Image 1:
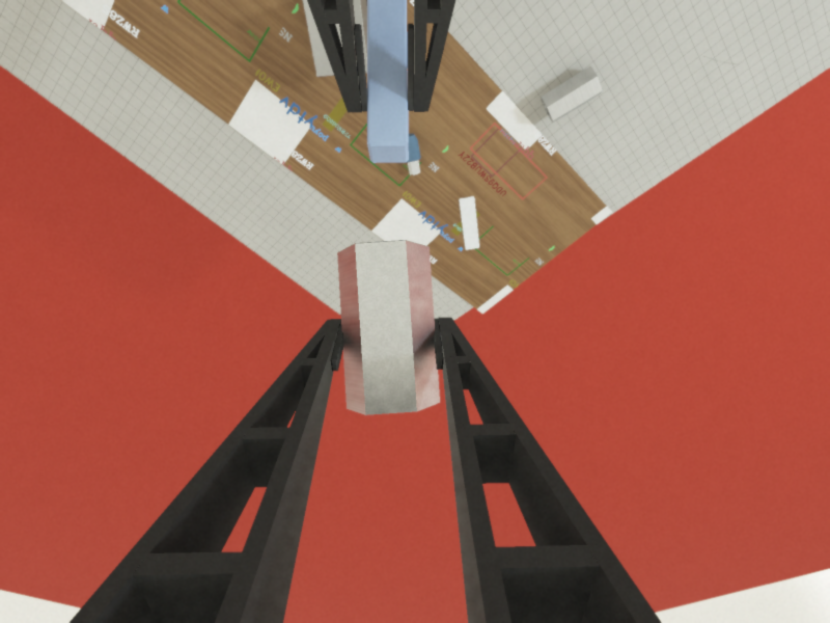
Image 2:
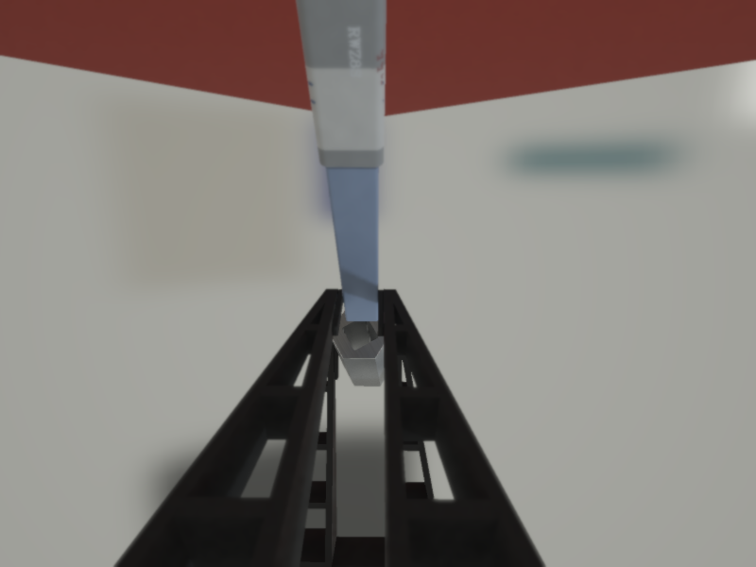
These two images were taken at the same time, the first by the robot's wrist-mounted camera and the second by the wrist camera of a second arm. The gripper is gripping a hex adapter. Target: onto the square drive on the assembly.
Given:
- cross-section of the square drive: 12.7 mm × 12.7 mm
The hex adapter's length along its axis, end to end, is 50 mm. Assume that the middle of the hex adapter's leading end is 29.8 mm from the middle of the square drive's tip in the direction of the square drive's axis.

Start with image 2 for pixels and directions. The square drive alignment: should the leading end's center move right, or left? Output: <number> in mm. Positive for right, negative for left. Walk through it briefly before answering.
Leading end at (360, 332), square drive at (362, 308)
Gap along the axis ≈ 29.8 mm
Pushed straight on, it lands at (357, 299)
Its miss has a component of 4.2 px left
Scale that way ≈ 2.46 px/mm
Offset = 4.2 / 2.46 = 1.7 mm
Answer: 1.7
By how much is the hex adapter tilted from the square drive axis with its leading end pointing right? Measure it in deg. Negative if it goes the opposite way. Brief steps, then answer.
Leading end at (360, 332)
30 mm back along its center line: (365, 353)
If it were straight, that would be at (362, 358)
The difference has a component of 3.5 px right
At about 1.87 px/mm, that's 3.5 / 1.87 = 1.9 mm
Its rear end leans asin(1.9 / 30) = 4° that way, so its leading end points left
Answer: -4
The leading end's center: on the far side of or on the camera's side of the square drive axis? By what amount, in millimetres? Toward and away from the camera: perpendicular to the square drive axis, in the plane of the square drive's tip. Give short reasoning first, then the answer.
Image 2: leading end at (360, 332), square drive at (362, 308)
Image 1: leading end at (383, 249), square drive at (388, 154)
Let g be the gap along the axis, d the offset away from image 2's camera, and s the offset to the right in image 2
s ≈ -1.7 mm
In image 2 it looks 11.1 mm out along the axis: 0.51 g - 0.86 d - 0.01 s = 11.1
In image 1 it looks 28.6 mm out along the axis: 0.88 g + 0.47 d + 0.02 s = 28.6
Solving: g = 29.9 mm, d = 4.9 mm
Answer: far side, 4.9 mm
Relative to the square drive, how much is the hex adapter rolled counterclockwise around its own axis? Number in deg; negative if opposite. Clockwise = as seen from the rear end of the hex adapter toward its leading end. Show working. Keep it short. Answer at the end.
Across its leading end, its midline runs from (335, 345) to (383, 319)
Matched to the square drive, that would run from (333, 333) to (387, 332)
So it's rolled about 29° clockwise
Answer: -29
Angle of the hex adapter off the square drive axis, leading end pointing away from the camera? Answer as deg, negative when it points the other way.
-6
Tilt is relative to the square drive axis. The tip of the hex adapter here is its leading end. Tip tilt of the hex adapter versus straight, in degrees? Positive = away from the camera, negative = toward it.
-6°
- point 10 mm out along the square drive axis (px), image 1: (388, 184)
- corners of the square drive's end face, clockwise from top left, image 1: (370, 146), (405, 145), (405, 162), (373, 162)
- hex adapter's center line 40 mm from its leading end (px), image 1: (391, 374)
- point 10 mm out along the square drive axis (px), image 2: (363, 320)
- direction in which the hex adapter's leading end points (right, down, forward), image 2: [-0.05, -0.48, -0.88]
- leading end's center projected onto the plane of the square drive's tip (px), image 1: (382, 161)
